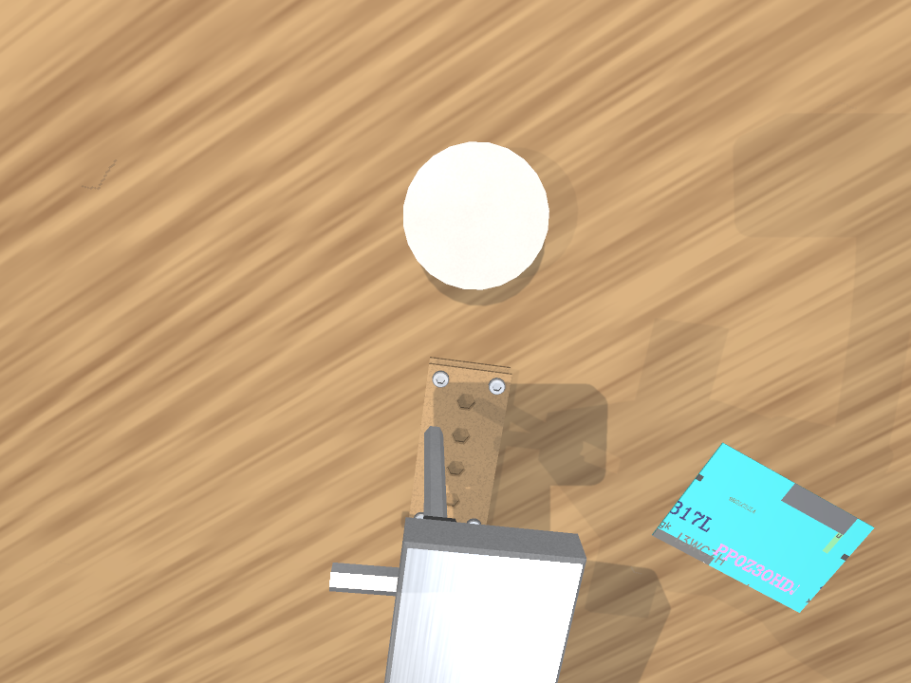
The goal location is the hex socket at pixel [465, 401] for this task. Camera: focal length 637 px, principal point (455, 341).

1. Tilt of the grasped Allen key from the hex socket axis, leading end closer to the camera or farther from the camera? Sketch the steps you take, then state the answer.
Leading end at (433, 433)
30 mm back along its center line: (434, 482)
If it were straight, that would be at (430, 475)
The difference has a component of 7.4 px farther from the camera
At about 2.94 px/mm, that's 7.4 / 2.94 = 2.5 mm
Its back end leans asin(2.5 / 30) = 5° that way, so its leading end points closer to the camera
Final answer: closer
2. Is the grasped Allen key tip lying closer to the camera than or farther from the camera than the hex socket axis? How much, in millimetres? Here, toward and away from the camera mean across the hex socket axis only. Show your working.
Leading end at (433, 433), hex socket at (465, 401)
Gap along the axis ≈ 43.1 mm
Pushed straight in, it lands at (437, 388)
Its miss has a component of 13.3 px closer to the camera
Scale that way ≈ 2.25 px/mm
Offset = 13.3 / 2.25 = 5.9 mm
Final answer: 5.9 mm closer
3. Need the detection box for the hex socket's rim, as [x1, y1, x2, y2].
[457, 394, 473, 409]
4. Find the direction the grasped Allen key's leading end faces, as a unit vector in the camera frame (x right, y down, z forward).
[-0.04, -0.37, 0.93]
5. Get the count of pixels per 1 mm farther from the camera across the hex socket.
2.2
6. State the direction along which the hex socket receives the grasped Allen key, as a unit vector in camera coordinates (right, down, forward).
[0.00, -0.29, 0.96]
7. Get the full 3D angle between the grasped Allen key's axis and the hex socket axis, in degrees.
5
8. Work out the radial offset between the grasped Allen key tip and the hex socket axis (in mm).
13.2
